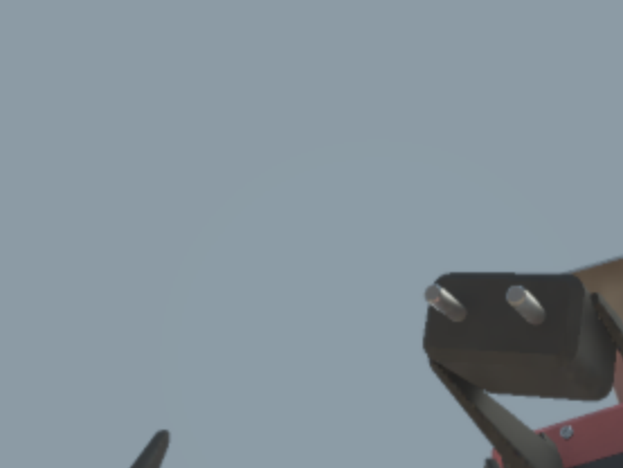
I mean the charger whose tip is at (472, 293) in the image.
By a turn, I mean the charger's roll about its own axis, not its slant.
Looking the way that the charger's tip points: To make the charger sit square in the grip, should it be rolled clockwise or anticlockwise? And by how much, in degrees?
23 deg clockwise
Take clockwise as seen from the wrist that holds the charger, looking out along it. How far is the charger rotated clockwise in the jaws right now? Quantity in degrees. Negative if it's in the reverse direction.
-23
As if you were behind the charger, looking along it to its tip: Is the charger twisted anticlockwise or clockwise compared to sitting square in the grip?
anticlockwise
